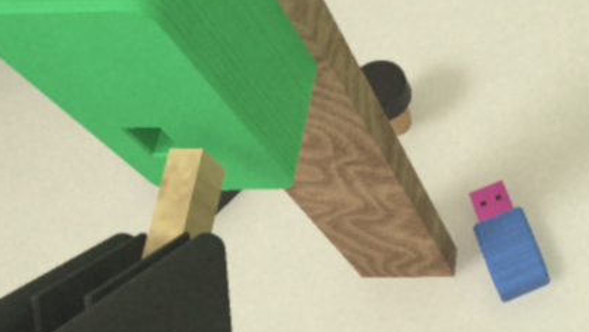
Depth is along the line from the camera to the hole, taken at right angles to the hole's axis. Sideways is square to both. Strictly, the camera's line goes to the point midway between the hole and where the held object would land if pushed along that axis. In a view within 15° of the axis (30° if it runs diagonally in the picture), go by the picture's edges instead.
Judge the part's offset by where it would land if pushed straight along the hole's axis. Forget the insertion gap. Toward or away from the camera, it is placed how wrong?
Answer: Too much toward the camera

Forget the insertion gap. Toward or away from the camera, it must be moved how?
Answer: Away from the camera

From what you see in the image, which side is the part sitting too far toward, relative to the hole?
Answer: The right

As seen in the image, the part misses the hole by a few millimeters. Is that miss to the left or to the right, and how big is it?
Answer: To the right, 7 mm

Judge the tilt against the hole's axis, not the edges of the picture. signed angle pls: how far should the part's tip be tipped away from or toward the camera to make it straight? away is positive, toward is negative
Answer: +4°

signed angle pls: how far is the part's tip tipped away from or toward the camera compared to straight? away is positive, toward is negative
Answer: -4°

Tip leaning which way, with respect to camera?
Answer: Toward the camera.

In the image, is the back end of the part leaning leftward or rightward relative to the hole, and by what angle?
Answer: Rightward, 2°

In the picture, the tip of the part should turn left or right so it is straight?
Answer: right

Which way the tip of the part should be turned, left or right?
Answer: It should be turned to the right.
